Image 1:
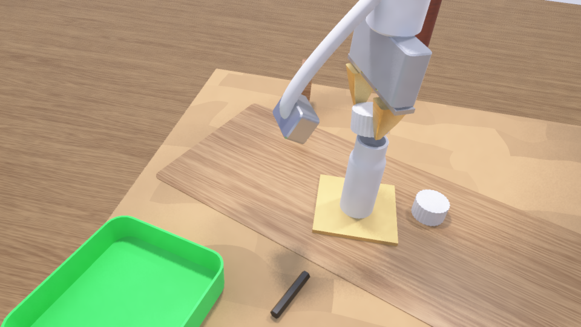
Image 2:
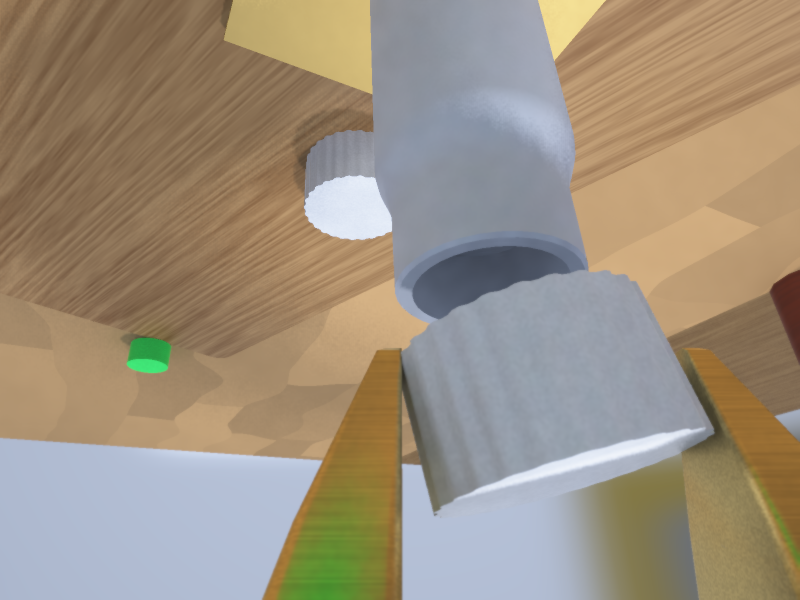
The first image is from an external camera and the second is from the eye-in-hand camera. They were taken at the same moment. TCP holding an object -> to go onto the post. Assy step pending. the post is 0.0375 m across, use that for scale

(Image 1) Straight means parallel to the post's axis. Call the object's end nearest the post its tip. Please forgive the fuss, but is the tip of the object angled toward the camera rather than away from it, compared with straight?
Yes

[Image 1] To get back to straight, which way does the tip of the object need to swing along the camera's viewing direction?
Away from the camera

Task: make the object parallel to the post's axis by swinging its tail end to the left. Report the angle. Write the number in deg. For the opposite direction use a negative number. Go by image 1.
-6

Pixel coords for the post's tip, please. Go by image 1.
(372, 139)

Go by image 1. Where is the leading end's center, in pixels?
(369, 129)

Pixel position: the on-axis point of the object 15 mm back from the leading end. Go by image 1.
(371, 116)

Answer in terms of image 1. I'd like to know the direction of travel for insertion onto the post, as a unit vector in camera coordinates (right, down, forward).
[-0.07, 0.76, 0.64]

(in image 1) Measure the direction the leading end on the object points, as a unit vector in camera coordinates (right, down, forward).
[-0.01, 0.87, 0.49]

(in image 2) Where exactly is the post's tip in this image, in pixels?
(490, 290)

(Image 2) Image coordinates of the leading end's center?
(516, 339)

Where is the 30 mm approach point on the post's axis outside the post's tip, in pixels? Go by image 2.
(512, 443)

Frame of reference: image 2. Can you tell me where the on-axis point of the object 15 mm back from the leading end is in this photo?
(547, 421)

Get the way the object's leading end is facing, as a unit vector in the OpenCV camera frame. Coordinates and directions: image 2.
[-0.24, -0.85, 0.47]

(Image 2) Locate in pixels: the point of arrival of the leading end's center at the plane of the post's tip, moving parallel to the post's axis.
(506, 275)

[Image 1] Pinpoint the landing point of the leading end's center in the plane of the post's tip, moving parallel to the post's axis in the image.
(367, 138)

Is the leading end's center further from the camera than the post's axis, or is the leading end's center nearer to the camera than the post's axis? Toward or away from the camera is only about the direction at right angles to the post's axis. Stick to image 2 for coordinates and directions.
nearer

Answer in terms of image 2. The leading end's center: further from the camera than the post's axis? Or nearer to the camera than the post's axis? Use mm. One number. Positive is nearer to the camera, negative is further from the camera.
4.9
